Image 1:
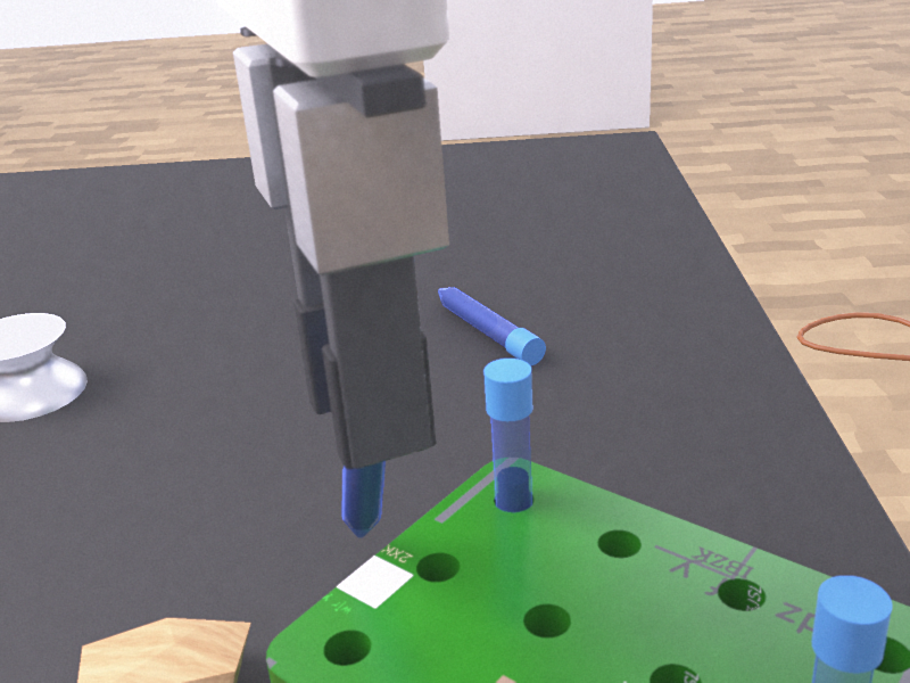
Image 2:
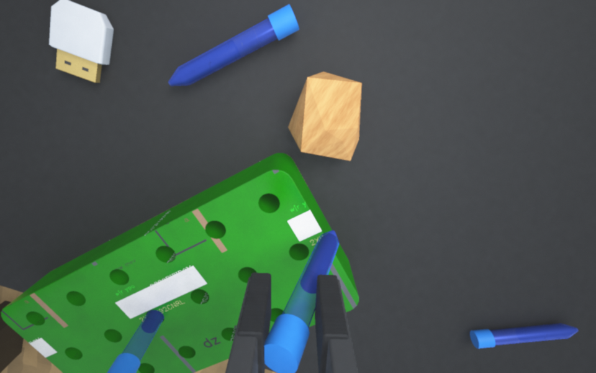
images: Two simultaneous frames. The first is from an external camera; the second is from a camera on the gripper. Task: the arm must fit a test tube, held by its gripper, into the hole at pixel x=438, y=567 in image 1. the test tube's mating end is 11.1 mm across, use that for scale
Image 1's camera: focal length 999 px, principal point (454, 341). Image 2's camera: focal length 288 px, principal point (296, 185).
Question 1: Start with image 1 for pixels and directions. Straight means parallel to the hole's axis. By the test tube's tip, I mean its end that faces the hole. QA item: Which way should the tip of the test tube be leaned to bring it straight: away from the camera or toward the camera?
The tip should be leaned 17° toward the camera.

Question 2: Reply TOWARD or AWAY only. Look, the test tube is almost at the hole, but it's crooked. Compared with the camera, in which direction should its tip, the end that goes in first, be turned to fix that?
TOWARD

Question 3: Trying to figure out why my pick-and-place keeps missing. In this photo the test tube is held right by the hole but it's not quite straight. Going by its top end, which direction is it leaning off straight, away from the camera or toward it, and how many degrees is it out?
Toward the camera, 17°

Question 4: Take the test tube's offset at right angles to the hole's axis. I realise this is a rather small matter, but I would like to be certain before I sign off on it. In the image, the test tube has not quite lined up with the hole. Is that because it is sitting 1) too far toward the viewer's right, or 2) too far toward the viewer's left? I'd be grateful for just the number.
2

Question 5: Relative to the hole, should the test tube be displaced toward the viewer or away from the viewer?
Toward the viewer

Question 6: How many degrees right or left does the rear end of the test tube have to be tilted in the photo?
7° left.

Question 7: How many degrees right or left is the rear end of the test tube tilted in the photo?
7° right.
